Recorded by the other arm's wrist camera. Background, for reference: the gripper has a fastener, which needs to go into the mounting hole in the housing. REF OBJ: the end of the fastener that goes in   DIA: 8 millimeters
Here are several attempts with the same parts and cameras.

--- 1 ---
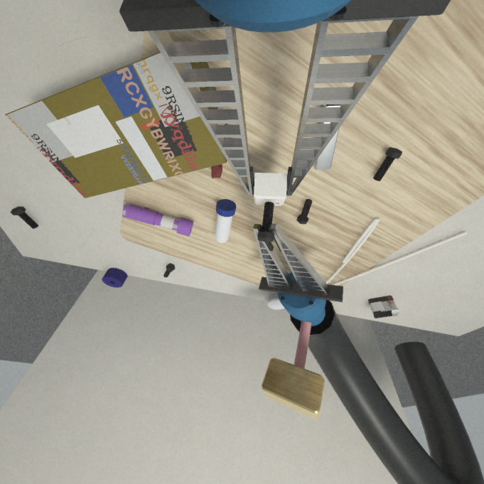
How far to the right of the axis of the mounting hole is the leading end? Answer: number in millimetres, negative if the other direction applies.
-4.3
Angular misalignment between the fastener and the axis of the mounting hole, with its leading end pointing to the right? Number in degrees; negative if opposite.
3.5

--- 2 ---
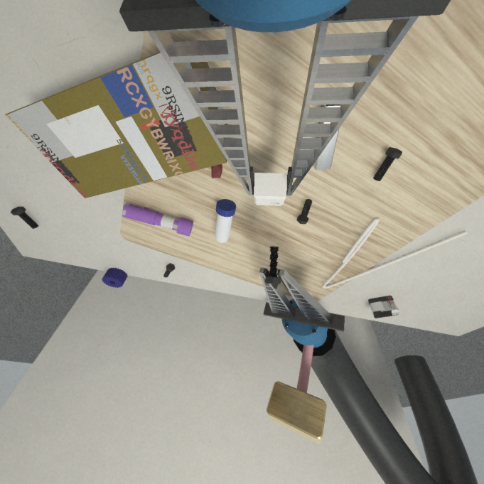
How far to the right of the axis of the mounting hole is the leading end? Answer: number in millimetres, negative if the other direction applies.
1.4
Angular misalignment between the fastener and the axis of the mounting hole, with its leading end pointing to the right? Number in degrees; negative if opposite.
0.4

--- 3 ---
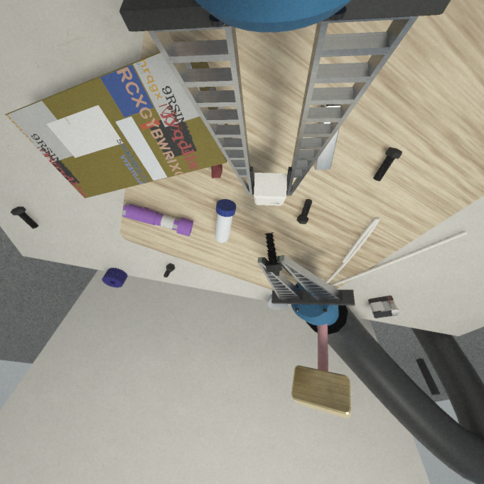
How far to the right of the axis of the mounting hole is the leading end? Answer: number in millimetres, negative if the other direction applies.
-3.5
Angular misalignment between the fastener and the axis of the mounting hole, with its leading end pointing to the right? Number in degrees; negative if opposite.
-10.1

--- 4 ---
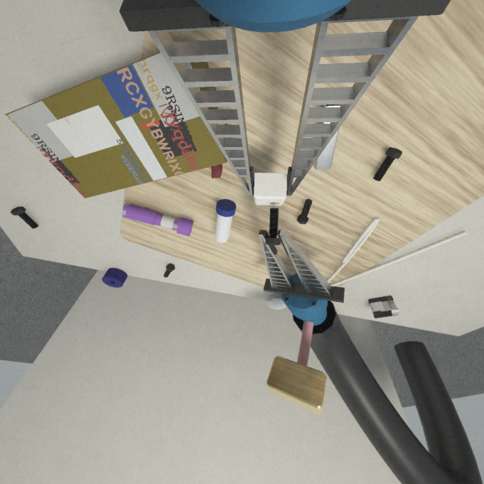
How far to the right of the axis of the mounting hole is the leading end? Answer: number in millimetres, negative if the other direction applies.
0.0
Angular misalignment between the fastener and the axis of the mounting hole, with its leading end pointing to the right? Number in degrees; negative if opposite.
0.0

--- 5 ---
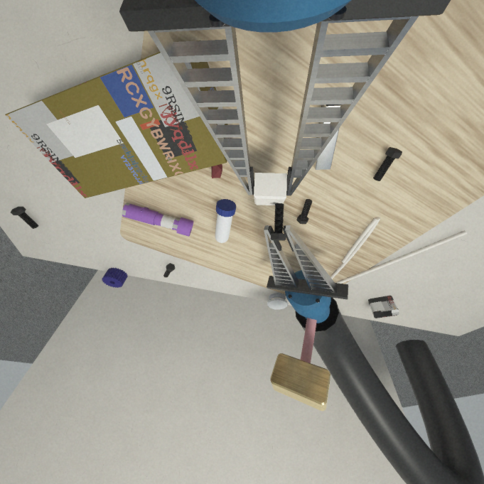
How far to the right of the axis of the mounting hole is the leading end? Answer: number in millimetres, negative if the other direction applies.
4.2
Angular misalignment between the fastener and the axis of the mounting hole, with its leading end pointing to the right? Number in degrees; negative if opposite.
0.0

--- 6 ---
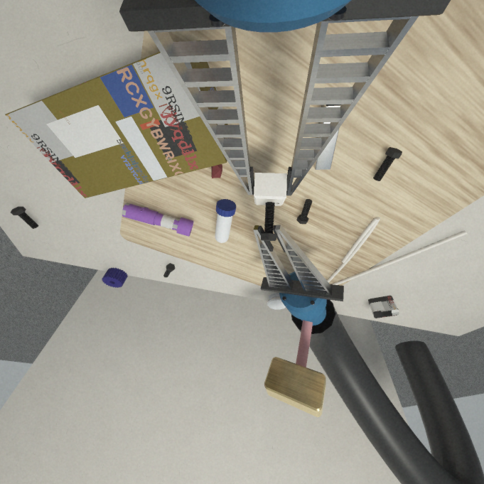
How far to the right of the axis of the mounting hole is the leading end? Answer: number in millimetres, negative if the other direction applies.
-3.6
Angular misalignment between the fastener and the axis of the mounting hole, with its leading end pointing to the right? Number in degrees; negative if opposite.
0.5

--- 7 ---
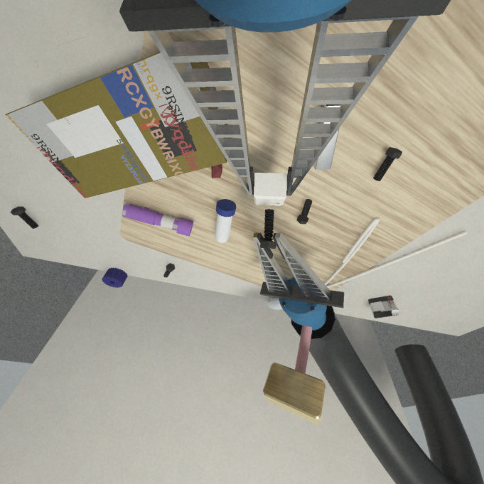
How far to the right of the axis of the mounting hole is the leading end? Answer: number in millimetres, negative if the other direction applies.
-3.9
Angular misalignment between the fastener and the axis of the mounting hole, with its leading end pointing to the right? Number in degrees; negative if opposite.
0.0

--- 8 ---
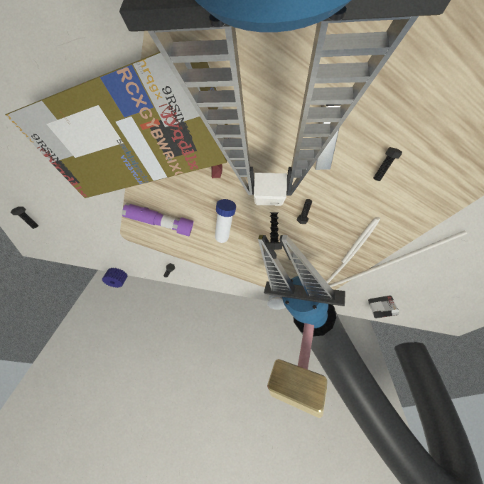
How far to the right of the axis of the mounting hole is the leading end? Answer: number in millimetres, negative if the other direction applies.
-0.1
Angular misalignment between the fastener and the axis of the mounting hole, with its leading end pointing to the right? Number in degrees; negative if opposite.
-2.7
